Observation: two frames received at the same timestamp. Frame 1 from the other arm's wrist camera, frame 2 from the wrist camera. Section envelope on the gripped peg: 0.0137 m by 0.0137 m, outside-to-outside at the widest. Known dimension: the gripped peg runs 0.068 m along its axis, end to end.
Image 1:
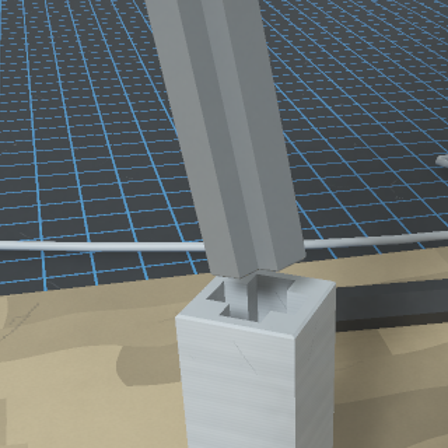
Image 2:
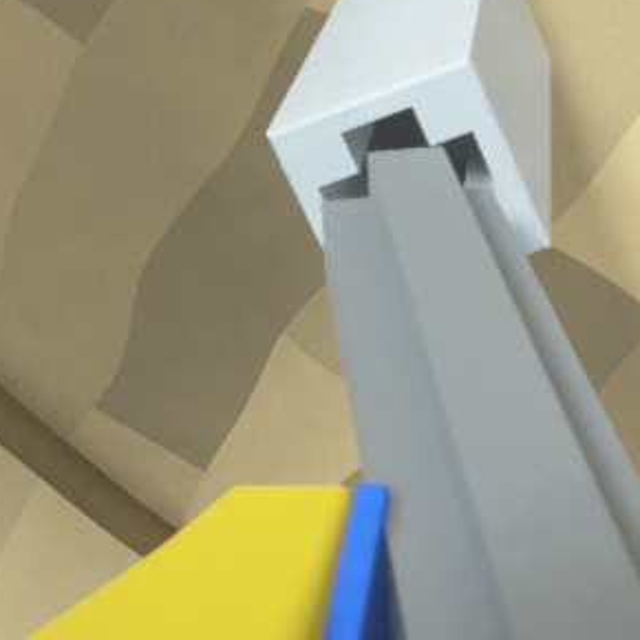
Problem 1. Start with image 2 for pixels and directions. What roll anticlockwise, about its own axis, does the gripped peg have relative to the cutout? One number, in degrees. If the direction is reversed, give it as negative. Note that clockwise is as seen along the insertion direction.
-21.3
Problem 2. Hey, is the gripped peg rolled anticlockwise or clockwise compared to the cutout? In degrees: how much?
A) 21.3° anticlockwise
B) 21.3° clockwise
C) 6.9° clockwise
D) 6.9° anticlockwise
B
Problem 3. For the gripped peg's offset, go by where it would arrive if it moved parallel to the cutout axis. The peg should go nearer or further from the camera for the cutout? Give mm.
Nearer, 0.6 mm.
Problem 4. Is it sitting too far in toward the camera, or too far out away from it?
Too far out away from it
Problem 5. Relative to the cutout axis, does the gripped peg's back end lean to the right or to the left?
right
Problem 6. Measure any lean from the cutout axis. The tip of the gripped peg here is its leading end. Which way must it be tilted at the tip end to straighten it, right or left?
right
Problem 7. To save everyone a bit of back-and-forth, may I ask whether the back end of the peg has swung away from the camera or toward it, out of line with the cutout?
Toward
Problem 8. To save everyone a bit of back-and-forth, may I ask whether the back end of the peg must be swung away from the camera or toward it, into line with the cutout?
Away
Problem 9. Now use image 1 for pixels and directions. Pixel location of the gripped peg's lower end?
(259, 261)
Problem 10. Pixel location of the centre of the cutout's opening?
(258, 297)
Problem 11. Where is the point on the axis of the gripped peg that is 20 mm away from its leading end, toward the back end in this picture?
(229, 122)
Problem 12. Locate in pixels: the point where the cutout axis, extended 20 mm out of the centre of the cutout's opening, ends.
(253, 166)
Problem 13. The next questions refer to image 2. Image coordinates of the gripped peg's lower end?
(407, 226)
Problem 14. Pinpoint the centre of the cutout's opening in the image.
(409, 192)
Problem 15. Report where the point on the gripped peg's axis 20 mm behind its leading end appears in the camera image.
(445, 341)
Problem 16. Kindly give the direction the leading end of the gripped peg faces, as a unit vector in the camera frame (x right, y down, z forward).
[-0.23, -0.32, 0.92]
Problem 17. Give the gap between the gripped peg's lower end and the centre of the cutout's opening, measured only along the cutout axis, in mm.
5.4 mm
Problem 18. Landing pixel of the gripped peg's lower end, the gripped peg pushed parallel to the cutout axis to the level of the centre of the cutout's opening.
(413, 200)
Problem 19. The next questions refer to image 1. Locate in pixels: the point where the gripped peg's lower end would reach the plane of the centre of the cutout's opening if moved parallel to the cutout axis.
(260, 294)
